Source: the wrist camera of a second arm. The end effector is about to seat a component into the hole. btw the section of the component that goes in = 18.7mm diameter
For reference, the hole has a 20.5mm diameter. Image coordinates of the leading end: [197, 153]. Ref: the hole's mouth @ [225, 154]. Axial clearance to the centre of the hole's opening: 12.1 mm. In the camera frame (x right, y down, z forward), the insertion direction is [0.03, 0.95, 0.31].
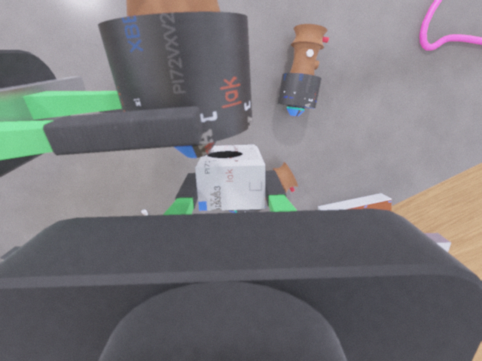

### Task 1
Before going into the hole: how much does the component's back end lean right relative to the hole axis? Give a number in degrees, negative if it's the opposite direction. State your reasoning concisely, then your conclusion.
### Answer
Leading end at [197, 153]
30 mm back along its center line: [182, 61]
If it were straight, that would be at [189, 61]
The difference has a component of 6.0 px left
At about 3.26 px/mm, that's 6.0 / 3.26 = 1.8 mm
Its back end leans asin(1.8 / 30) = 3° that way, so its leading end points right
So: -3

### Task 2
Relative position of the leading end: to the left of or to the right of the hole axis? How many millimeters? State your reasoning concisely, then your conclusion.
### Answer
Leading end at [197, 153], hole at [225, 154]
Gap along the axis ≈ 12.1 mm
Pushed straight in, it lands at [200, 185]
Its miss has a component of 25.8 px left
Scale that way ≈ 2.13 px/mm
Offset = 25.8 / 2.13 = 12.1 mm
So: left, 12.1 mm

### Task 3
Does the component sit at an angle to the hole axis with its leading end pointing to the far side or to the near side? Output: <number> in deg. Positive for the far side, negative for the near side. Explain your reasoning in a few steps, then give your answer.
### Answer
If it were straight, the component would be seen about 78° from end-on
It's seen about 69° from end-on
Its back end leans 78 - 69 = 9° to the near side, so its leading end points to the far side
So: 9
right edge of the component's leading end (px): [209, 152]
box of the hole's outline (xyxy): [207, 150, 243, 158]
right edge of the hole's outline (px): [242, 153]
